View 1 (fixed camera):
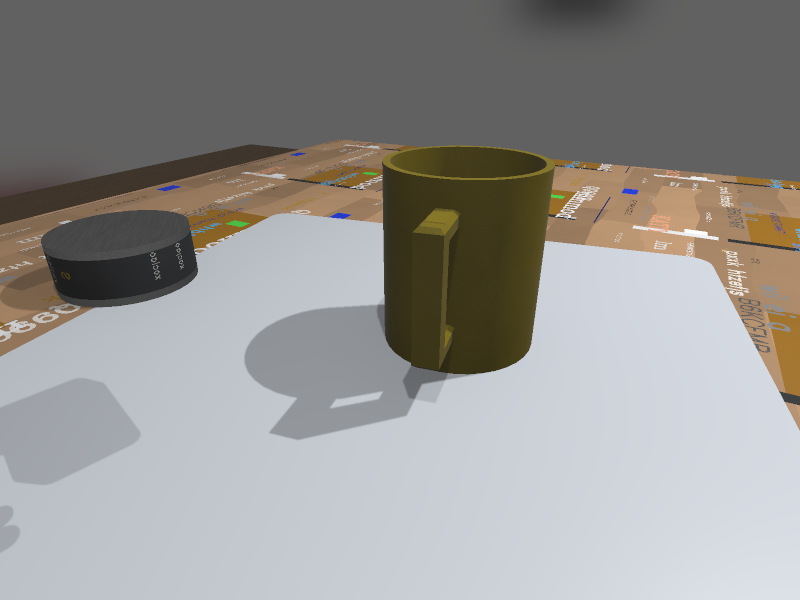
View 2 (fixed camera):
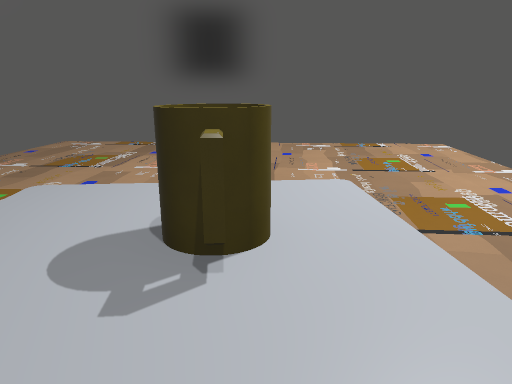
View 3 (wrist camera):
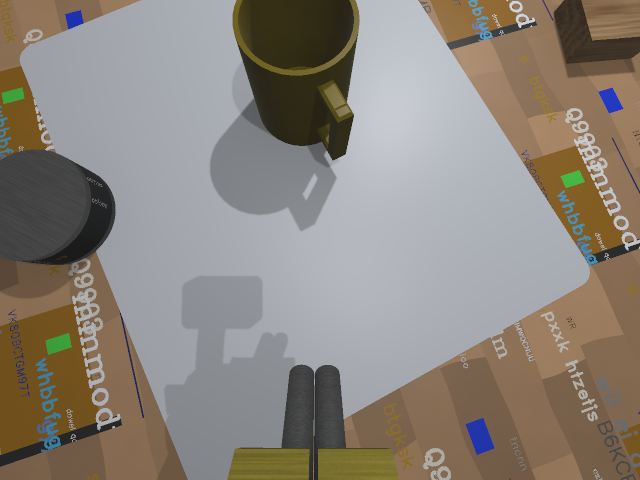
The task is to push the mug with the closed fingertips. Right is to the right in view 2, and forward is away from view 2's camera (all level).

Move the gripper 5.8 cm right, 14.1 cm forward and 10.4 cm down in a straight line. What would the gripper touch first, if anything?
The mug
